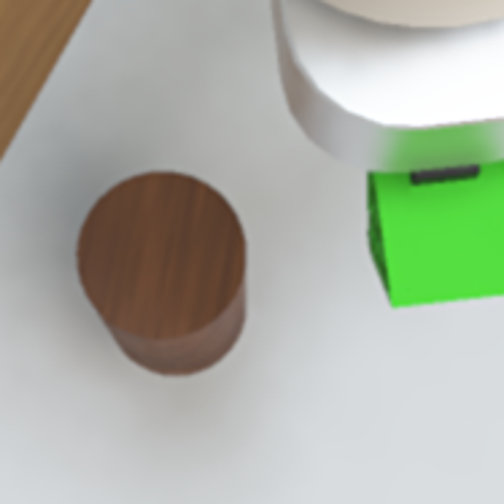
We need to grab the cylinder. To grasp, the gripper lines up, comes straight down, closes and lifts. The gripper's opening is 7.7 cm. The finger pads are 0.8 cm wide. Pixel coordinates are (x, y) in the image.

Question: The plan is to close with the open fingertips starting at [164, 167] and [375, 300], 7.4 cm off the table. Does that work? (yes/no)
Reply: no
